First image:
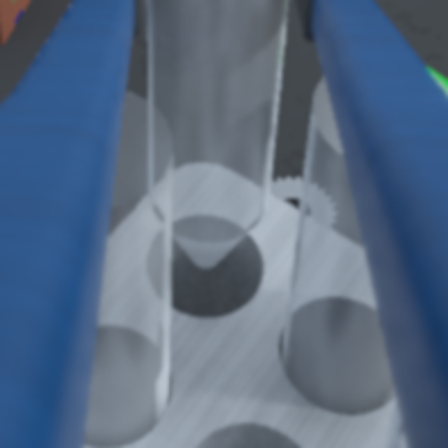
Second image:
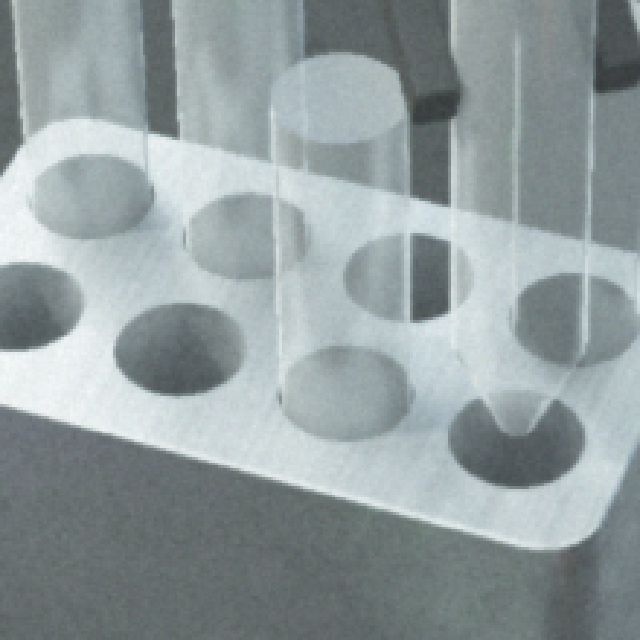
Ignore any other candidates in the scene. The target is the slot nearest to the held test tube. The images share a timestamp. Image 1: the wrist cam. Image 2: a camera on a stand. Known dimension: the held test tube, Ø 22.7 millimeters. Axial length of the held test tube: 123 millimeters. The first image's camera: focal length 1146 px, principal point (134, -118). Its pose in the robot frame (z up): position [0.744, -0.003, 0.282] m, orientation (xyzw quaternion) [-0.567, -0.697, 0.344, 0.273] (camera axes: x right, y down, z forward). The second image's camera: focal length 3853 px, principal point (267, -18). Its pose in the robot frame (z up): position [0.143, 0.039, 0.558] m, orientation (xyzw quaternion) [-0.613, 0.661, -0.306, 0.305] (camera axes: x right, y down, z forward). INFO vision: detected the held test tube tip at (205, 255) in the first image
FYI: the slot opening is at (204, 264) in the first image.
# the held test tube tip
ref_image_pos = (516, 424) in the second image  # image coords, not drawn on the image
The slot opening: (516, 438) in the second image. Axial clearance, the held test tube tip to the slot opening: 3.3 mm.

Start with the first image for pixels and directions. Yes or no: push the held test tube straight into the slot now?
Yes. It's lined up and straight, so push it straight in.
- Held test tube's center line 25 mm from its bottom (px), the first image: (209, 175)
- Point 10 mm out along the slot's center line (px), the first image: (206, 234)
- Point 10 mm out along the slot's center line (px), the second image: (517, 397)
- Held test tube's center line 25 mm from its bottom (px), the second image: (518, 319)
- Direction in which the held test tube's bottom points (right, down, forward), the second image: [0.03, 0.78, 0.63]
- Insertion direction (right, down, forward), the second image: [0.03, 0.78, 0.63]
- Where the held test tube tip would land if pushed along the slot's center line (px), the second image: (516, 438)
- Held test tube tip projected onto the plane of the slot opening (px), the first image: (205, 264)
